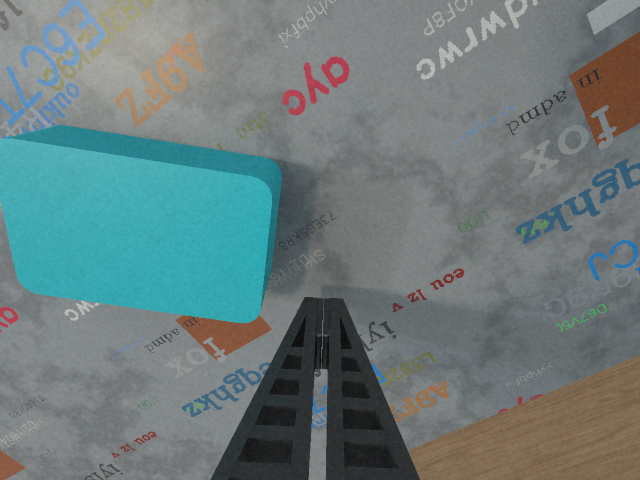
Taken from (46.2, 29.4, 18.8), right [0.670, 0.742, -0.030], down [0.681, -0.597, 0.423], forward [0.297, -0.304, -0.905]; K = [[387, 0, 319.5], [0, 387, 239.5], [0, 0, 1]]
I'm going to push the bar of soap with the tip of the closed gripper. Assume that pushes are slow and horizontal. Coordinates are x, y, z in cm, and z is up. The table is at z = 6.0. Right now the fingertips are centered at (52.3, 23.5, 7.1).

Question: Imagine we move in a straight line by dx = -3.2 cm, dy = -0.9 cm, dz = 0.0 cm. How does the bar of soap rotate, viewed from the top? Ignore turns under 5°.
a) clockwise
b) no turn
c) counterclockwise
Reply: b

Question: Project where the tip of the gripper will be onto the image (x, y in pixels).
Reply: (242, 270)

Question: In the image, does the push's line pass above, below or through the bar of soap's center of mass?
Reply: Through it

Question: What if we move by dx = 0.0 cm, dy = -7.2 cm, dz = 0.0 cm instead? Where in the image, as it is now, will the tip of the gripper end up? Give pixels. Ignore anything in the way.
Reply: (196, 406)
